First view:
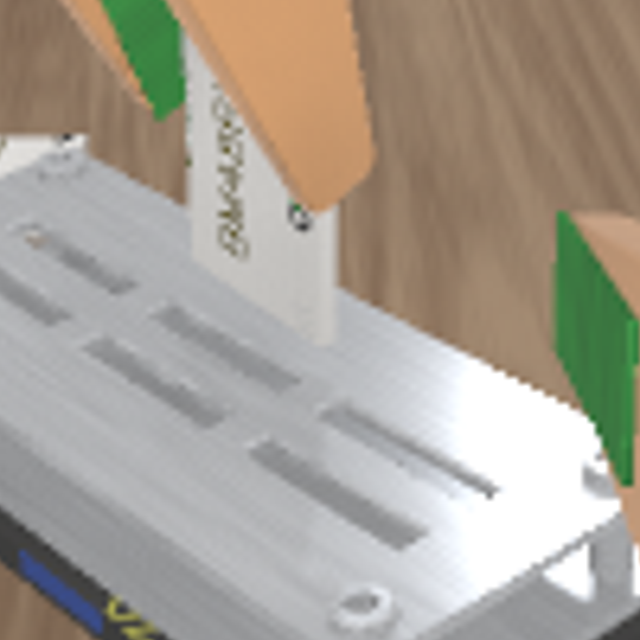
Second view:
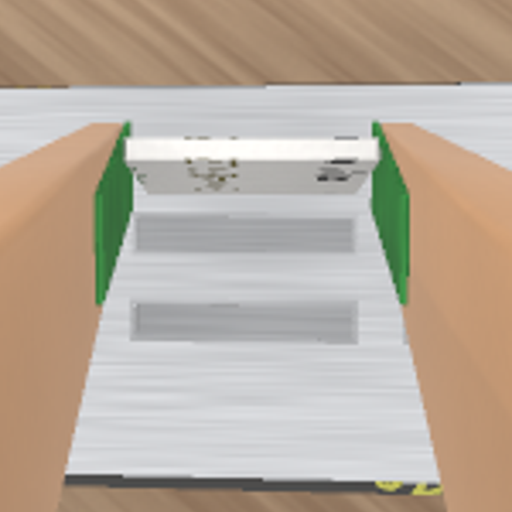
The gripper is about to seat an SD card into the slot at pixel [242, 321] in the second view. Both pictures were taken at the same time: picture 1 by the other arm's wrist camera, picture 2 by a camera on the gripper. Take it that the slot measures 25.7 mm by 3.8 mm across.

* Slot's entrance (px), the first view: (153, 376)
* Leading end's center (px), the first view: (261, 300)
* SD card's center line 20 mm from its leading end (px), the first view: (258, 155)
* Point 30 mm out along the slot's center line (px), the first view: (121, 144)
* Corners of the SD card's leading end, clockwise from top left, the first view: (192, 260), (205, 254), (335, 343), (321, 350)
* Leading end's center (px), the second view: (251, 185)
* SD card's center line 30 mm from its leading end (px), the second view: (251, 151)
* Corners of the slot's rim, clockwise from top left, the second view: (134, 303), (352, 305), (352, 339), (133, 336)
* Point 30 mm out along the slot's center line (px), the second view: (204, 317)
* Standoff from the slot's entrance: 4 mm
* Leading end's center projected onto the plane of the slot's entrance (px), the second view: (255, 189)
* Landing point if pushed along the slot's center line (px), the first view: (264, 330)
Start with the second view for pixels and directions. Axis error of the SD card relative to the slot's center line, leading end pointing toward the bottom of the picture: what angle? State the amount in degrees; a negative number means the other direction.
0.1
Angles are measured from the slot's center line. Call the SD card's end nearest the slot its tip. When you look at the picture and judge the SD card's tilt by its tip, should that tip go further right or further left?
The tip should go further right.
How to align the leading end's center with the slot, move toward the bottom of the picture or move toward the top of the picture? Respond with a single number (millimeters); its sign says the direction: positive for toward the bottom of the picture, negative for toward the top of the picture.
15
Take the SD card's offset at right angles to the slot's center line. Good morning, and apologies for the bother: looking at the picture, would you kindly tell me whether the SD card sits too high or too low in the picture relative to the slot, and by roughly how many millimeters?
Too high, by 15 mm
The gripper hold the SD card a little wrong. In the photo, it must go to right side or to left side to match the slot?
Left side
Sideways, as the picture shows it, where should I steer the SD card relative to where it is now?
Further left
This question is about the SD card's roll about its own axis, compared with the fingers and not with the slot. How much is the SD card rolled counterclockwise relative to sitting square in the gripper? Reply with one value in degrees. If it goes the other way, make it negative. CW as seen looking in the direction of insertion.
0.0
